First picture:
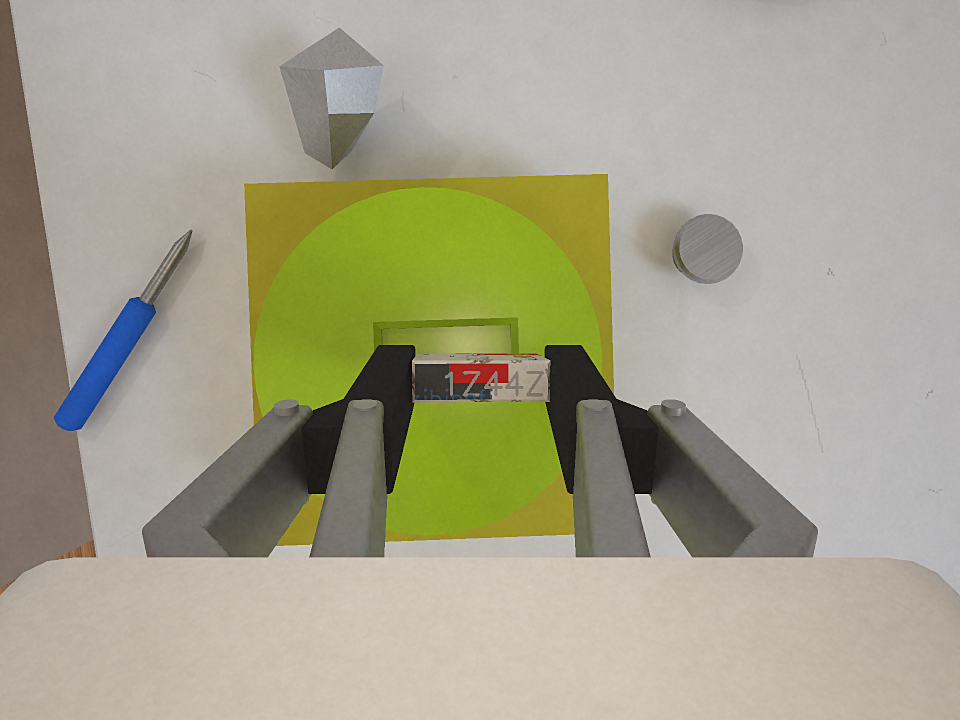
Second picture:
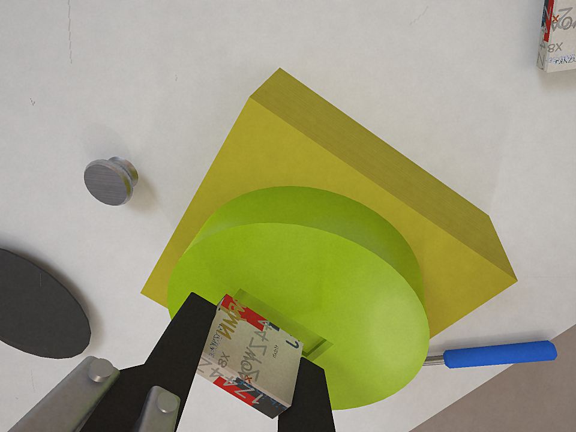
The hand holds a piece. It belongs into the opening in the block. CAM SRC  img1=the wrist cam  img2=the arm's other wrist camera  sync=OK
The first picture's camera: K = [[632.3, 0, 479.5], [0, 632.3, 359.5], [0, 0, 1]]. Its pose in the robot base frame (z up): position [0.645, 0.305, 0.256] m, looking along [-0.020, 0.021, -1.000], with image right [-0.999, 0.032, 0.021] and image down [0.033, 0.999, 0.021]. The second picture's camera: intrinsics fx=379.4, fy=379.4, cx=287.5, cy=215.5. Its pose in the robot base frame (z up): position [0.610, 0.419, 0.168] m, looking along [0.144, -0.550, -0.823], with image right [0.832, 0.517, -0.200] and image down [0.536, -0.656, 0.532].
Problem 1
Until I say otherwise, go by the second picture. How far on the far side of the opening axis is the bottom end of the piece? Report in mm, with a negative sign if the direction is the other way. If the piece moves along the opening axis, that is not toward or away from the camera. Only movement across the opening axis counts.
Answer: -8.1

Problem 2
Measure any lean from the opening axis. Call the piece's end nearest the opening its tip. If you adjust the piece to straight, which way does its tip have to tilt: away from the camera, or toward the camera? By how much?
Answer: Toward the camera, 3 degrees

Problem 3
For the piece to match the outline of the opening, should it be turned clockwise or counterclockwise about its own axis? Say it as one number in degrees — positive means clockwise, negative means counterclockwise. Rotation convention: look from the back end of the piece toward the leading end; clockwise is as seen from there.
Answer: -2

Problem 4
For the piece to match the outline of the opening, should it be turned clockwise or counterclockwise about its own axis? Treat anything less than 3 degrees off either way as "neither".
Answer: neither
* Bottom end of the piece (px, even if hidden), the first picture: (477,371)
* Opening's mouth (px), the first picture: (446,352)
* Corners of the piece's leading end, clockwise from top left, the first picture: (420,356), (534,356), (533,386), (420,386)
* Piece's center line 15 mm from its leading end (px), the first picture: (479,376)
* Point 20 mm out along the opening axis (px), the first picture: (444,352)
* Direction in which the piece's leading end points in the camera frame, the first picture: [-0.04, -0.08, 1.00]
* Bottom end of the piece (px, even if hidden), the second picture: (258,325)
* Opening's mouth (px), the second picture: (275,329)
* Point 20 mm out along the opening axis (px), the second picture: (262,374)
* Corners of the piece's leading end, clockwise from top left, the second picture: (227,294), (301,342), (287,353), (216,307)
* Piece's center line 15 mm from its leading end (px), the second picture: (247,358)
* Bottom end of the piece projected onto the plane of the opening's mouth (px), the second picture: (263,310)
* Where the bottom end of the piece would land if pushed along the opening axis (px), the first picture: (476,370)
